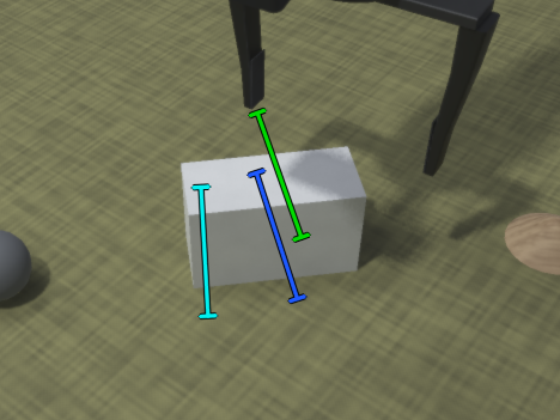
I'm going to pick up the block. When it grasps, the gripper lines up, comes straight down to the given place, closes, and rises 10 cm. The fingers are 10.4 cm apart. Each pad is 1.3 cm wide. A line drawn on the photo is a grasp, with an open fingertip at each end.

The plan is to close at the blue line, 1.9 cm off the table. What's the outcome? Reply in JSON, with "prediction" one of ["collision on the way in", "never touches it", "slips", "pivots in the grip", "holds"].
{"prediction": "holds"}
